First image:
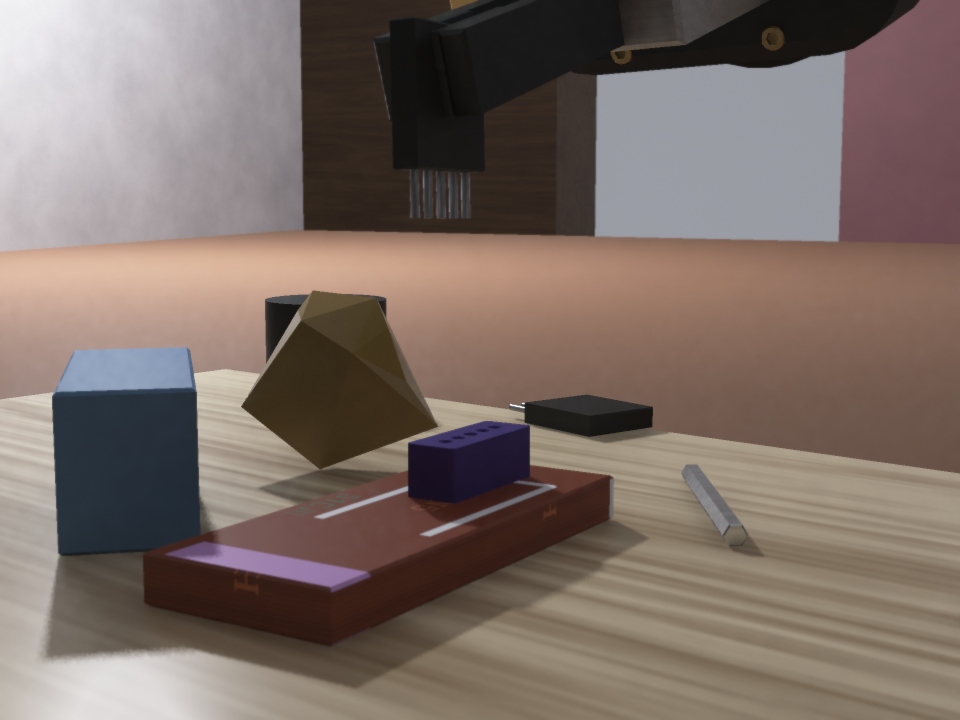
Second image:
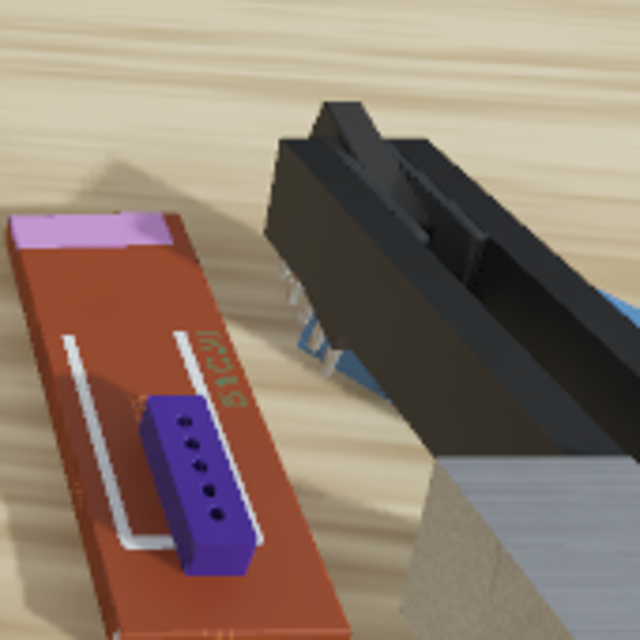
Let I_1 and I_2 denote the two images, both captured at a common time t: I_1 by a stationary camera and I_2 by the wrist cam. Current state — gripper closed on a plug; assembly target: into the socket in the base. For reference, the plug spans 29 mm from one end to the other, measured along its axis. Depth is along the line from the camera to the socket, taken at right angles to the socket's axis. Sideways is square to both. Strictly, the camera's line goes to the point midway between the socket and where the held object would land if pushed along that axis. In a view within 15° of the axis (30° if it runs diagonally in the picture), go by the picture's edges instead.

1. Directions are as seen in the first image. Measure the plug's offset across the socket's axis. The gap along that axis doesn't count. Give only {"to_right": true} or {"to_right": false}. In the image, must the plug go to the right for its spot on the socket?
{"to_right": true}
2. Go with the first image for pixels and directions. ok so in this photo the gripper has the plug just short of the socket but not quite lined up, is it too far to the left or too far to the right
too far to the left
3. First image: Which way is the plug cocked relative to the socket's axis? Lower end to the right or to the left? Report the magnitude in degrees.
Right, 1°
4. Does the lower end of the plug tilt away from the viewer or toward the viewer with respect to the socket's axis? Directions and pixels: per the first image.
Toward
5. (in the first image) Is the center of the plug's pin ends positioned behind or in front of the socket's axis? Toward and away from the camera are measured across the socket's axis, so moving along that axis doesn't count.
Behind
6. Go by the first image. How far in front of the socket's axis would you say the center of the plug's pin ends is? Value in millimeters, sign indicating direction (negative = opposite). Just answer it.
-4
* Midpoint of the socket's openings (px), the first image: (471, 434)
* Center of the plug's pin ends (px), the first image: (441, 218)
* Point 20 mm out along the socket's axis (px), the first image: (470, 303)
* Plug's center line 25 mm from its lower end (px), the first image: (437, 52)
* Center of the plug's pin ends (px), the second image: (301, 321)
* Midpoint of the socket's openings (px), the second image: (200, 465)
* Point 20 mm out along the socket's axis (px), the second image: (228, 377)
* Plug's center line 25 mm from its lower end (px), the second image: (365, 185)
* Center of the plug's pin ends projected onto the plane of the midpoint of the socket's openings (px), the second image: (247, 472)
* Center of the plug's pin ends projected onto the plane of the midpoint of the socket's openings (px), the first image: (442, 428)
